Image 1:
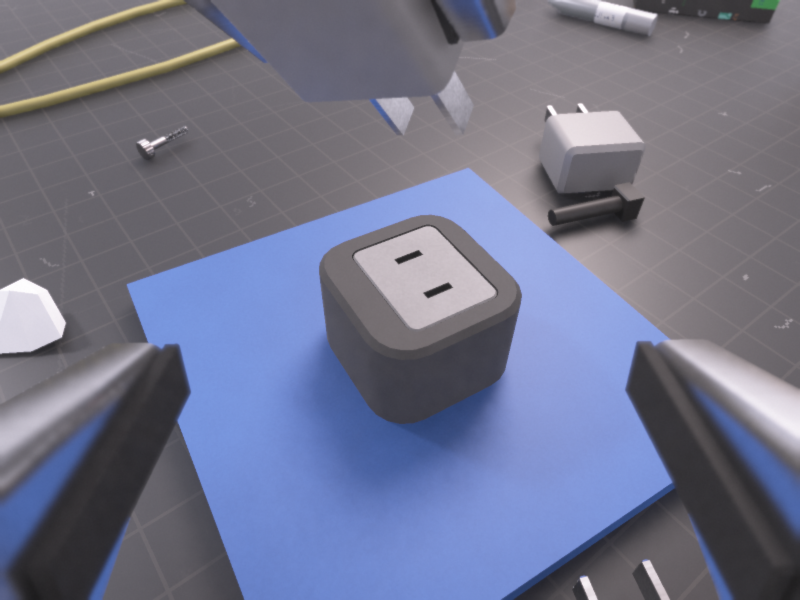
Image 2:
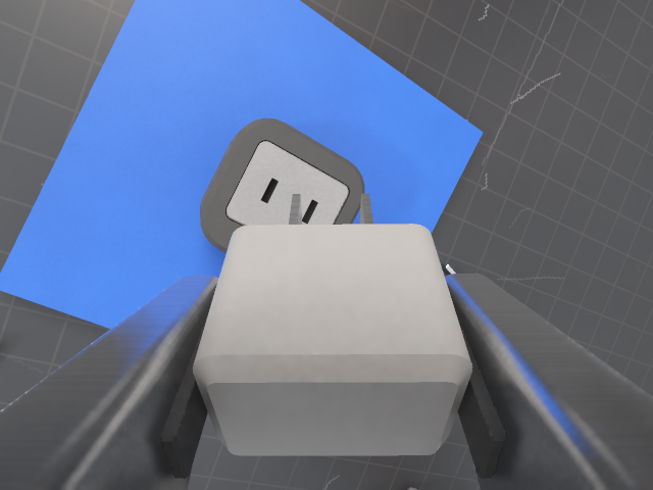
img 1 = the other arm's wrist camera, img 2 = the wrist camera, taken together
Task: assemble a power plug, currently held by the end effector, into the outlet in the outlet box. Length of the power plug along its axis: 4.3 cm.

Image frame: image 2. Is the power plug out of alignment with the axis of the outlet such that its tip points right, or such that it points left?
right

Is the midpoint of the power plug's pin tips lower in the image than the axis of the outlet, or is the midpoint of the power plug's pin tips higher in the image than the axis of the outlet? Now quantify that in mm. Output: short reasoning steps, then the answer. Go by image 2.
Tip at (330, 206), outlet at (290, 201)
Gap along the axis ≈ 37.3 mm
Pushed straight in, it lands at (290, 196)
Its miss has a component of 5.5 px toward the top of the picture
Scale that way ≈ 3.64 px/mm
Offset = 5.5 / 3.64 = 1.5 mm
So: 1.5 mm higher

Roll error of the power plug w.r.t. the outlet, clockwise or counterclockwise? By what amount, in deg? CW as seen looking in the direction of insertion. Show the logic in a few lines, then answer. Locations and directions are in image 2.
Across its tip, its midline runs from (293, 206) to (368, 206)
Matched to the outlet, that would run from (298, 189) to (361, 222)
So it's rolled about 33° counterclockwise
So: 33 degrees counterclockwise

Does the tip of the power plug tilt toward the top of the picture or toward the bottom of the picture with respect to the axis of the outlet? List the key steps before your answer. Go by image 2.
Tip at (330, 206)
30 mm back along its center line: (331, 332)
If it were straight, that would be at (405, 225)
The difference has a component of 111.5 px toward the bottom of the picture
At about 7.58 px/mm, that's 111.5 / 7.58 = 14.7 mm
Its back end leans asin(14.7 / 30) = 29° that way, so its tip points toward the top of the picture
So: up
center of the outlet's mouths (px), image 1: (423, 273)
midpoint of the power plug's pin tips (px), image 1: (435, 122)
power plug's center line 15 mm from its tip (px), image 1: (397, 65)
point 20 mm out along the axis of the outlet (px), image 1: (426, 202)
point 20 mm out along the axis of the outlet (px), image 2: (308, 207)
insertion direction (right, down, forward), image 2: [-0.29, -0.17, 0.94]
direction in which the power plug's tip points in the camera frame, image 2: [0.00, -0.63, 0.77]
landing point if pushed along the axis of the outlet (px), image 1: (426, 269)

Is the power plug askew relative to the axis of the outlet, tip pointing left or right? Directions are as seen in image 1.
right

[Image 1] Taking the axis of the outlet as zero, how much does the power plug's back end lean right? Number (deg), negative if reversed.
-27
